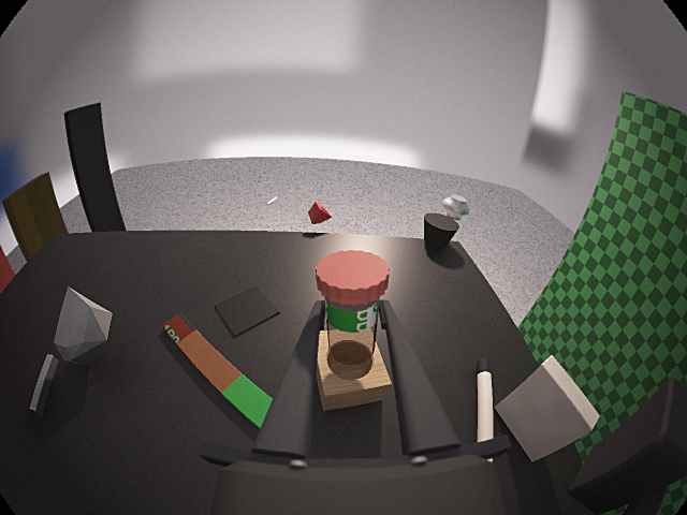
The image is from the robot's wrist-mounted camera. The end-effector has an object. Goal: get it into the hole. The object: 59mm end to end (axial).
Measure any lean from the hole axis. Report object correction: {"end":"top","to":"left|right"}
{"end":"top","to":"right"}
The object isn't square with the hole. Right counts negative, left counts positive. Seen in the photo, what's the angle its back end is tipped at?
7°
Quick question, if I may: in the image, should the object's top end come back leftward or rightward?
It should come back 7° rightward.
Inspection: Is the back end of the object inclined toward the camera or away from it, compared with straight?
The back end is inclined 5° away from the camera.
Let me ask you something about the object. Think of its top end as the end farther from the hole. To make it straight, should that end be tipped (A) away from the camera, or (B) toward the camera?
B
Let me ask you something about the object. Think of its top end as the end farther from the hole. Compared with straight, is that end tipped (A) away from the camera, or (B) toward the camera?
A
